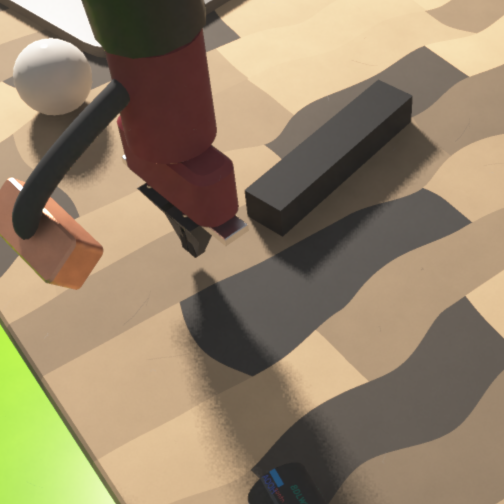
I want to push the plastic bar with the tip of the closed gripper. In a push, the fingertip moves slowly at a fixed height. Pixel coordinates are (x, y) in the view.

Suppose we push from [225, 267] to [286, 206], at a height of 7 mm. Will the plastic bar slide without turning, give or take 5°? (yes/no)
yes
